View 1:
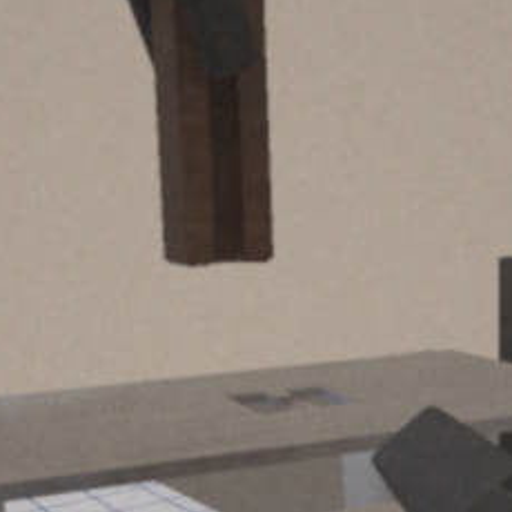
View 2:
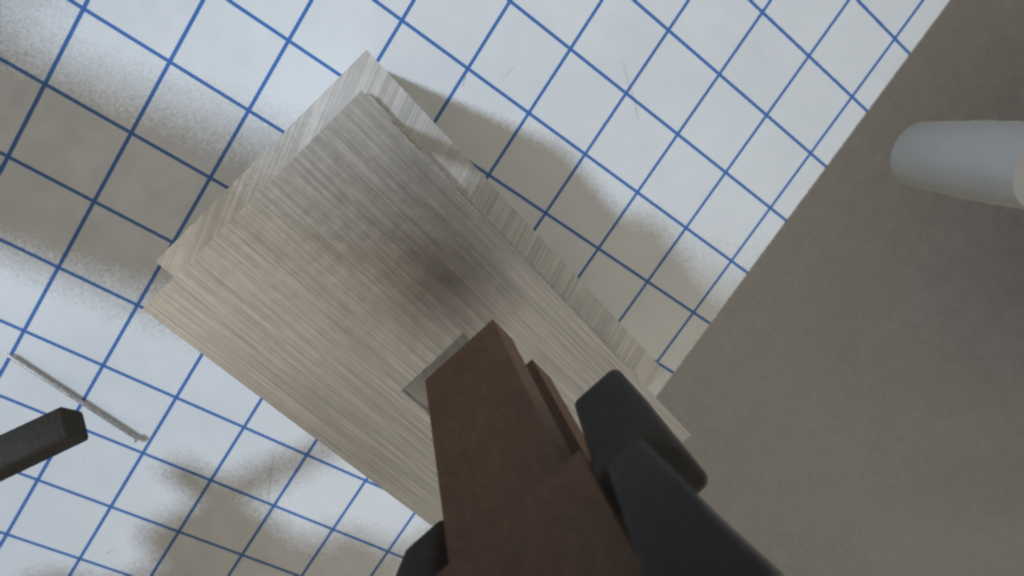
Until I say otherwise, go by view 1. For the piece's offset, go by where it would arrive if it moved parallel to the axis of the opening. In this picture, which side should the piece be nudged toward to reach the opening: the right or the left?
It should be nudged toward the right.

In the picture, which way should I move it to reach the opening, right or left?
right

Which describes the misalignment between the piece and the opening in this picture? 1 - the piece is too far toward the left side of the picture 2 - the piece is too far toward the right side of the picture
1

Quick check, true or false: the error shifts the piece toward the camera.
False

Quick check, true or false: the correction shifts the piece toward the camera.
True
